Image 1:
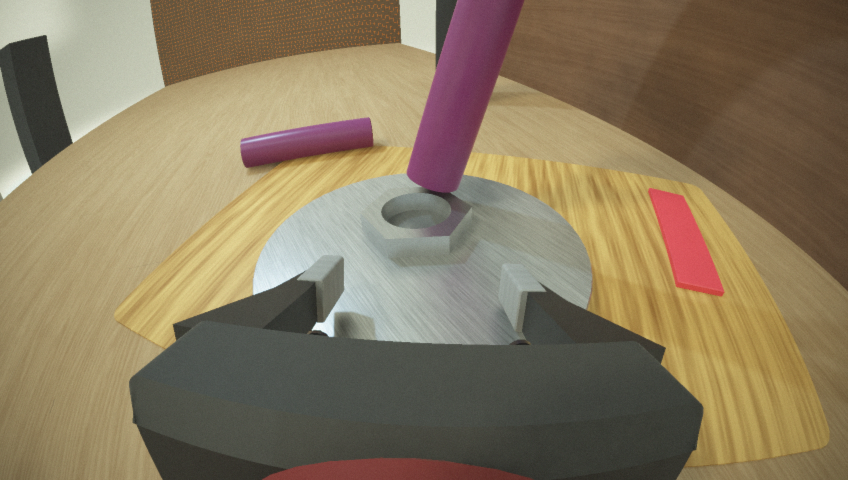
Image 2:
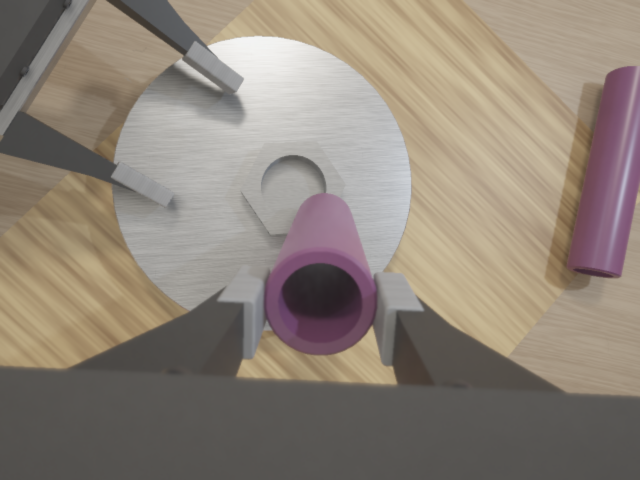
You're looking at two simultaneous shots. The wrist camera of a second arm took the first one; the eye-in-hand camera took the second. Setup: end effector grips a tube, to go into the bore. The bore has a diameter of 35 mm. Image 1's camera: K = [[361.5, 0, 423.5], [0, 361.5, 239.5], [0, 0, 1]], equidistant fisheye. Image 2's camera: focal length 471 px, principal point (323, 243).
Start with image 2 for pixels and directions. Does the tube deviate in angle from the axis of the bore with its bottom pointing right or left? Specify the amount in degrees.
right, 7.1 degrees

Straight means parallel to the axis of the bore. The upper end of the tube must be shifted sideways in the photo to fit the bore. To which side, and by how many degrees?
Right, 7.1°

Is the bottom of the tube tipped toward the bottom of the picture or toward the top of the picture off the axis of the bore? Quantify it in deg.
up, 15.5 degrees

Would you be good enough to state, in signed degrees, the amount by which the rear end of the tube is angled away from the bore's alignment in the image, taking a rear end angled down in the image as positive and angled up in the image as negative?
+15.5°

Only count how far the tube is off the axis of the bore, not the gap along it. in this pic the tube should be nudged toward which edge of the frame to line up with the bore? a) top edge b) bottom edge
a

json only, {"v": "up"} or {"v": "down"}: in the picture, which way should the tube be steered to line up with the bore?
{"v": "up"}

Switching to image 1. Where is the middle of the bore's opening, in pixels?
(416, 209)

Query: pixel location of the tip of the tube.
(432, 178)

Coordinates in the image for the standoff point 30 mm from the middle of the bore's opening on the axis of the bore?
(413, 153)

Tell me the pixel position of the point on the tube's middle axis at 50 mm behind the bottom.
(460, 91)

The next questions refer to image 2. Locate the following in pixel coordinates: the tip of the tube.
(324, 221)

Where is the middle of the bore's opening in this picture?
(293, 187)

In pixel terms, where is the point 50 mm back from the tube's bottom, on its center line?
(323, 241)

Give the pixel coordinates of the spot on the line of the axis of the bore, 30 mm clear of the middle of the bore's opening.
(297, 176)

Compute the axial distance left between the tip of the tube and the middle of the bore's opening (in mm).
5.9 mm

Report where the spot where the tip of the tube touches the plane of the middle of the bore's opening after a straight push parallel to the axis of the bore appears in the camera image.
(323, 222)

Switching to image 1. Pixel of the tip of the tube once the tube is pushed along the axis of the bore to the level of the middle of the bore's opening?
(432, 188)
